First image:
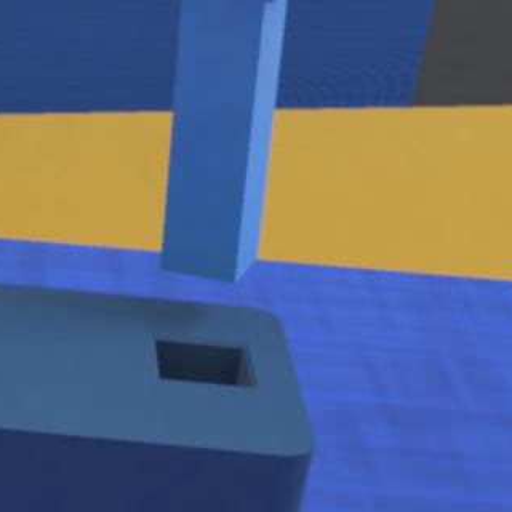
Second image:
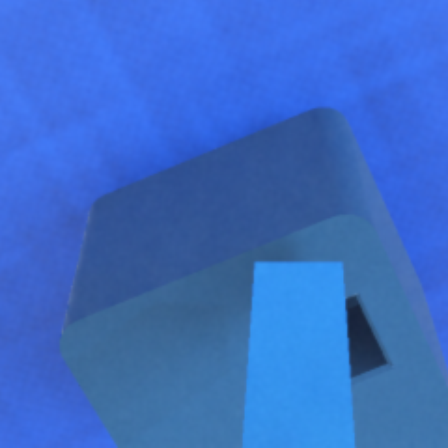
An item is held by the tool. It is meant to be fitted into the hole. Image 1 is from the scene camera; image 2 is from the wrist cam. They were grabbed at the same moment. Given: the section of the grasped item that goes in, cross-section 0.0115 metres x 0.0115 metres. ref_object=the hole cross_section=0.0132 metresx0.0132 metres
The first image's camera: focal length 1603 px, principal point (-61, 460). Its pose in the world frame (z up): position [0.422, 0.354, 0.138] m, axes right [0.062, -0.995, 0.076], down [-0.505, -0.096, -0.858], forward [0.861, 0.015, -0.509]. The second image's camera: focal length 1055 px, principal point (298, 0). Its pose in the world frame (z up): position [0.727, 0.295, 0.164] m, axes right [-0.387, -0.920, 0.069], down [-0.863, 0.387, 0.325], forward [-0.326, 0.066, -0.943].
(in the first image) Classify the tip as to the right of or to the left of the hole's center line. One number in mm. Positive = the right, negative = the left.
-1.6

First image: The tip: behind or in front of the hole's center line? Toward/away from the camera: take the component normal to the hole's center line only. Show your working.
The first image: tip at (209, 263), hole at (203, 360)
The second image: tip at (298, 299), hole at (330, 349)
Let g be the gap along the axis, d the offset away from the first image's camera, and s the offset to the right in the first image
s ≈ -1.6 mm
In the first image it looks 14.4 mm out along the axis: 0.9 g + 0.44 d = 14.4
In the second image it looks -6.9 mm out along the axis: 0.61 g - 0.79 d - 0.08 s = -6.9
Solving: g = 8.5 mm, d = 15.4 mm
So: Behind

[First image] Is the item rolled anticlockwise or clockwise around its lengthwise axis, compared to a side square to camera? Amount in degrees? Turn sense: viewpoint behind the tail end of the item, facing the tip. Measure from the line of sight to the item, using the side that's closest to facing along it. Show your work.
Across its tip, its midline runs from (172, 256) to (246, 270)
Square to the camera, that would run from (170, 260) to (248, 266)
So it's rolled about 16° clockwise
So: Clockwise, 16°

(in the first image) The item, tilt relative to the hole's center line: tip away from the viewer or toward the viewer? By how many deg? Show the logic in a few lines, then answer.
If it were straight, the item would be seen about 68° from end-on
It's seen about 68° from end-on
Its tail end leans 68 - 68 = 0°
So: 0°

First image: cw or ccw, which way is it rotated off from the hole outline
cw

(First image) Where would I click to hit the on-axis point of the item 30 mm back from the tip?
(228, 65)

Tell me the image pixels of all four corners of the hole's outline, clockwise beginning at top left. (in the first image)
(155, 335), (243, 344), (253, 385), (160, 376)

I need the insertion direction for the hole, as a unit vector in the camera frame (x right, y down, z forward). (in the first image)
[-0.08, 0.86, 0.51]

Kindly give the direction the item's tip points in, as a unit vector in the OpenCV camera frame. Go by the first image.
[-0.01, 0.87, 0.49]

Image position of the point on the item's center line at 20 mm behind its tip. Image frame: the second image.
(298, 403)

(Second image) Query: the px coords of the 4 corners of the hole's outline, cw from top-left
(271, 331), (355, 297), (388, 366), (306, 398)

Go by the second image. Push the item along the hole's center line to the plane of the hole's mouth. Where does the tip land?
(294, 263)

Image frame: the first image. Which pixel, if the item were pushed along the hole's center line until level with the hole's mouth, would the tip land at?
(200, 314)

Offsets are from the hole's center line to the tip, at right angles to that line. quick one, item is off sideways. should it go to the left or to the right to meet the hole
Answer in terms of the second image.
to the right
